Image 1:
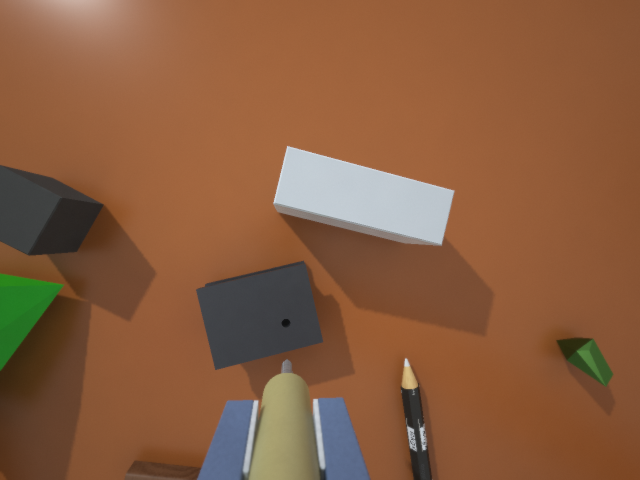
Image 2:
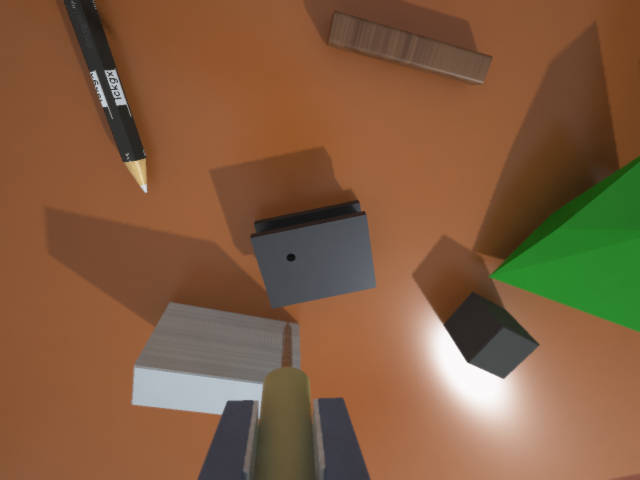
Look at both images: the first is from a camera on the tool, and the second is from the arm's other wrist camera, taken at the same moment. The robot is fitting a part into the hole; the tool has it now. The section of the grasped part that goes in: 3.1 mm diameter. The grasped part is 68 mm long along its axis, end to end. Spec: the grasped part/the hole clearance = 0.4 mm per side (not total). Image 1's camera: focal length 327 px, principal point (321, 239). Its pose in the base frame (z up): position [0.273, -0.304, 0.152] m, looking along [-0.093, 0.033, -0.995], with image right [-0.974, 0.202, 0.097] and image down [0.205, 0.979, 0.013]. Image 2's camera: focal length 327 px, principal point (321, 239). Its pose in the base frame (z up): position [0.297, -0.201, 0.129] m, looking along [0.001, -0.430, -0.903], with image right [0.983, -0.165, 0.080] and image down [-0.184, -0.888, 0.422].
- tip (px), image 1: (287, 359)
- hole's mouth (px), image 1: (286, 323)
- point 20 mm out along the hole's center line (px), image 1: (285, 337)
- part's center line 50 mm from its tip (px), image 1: (284, 474)
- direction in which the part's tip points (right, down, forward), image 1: [-0.10, -0.01, 1.00]
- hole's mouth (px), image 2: (291, 257)
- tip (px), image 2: (287, 322)
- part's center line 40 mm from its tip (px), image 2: (285, 453)
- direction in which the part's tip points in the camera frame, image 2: [-0.08, -0.42, 0.90]
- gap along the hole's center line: 43 mm
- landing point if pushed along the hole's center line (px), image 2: (289, 257)
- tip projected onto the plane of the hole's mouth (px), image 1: (287, 323)
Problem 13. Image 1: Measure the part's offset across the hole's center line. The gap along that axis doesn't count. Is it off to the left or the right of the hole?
right
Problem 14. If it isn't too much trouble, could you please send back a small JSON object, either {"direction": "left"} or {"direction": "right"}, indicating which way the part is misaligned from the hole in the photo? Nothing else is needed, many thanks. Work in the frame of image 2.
{"direction": "left"}
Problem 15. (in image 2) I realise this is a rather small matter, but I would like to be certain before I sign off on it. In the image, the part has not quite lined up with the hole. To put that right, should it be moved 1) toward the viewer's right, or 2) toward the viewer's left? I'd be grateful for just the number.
1
